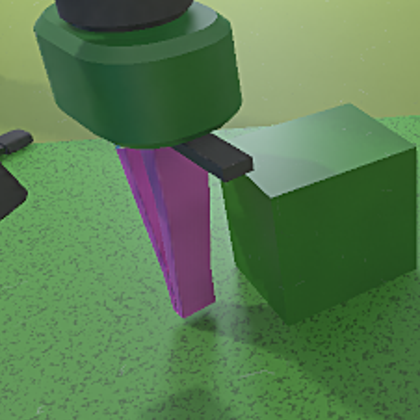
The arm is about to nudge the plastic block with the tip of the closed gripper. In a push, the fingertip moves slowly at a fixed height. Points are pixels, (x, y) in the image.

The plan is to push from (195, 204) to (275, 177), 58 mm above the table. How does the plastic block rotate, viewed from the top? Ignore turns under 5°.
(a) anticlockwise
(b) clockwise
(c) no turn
c
